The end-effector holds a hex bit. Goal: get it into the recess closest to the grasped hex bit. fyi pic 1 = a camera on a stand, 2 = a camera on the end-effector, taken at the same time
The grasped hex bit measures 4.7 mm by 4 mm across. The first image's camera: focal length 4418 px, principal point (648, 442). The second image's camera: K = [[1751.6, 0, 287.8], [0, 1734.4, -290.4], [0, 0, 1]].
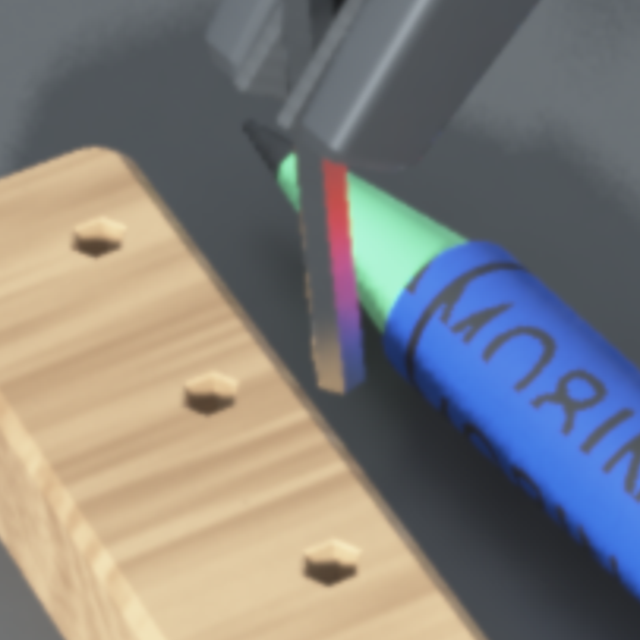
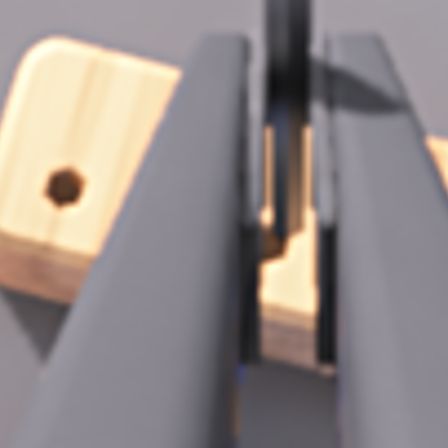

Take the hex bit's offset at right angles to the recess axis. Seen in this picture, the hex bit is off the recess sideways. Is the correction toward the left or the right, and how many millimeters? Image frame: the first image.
Toward the left, 2.8 mm

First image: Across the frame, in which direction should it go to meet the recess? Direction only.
left

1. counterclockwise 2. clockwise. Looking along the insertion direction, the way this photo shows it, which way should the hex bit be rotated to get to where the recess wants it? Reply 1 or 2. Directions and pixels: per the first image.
2

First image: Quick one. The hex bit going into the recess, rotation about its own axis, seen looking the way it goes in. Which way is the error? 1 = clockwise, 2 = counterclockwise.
2

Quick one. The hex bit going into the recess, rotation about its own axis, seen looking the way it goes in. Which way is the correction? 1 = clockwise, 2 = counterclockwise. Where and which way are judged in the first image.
1

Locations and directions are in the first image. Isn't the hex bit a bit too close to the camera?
No

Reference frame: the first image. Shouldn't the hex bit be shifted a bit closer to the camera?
Yes

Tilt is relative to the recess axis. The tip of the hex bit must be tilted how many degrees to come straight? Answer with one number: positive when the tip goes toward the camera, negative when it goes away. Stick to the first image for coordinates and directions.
+8.1°
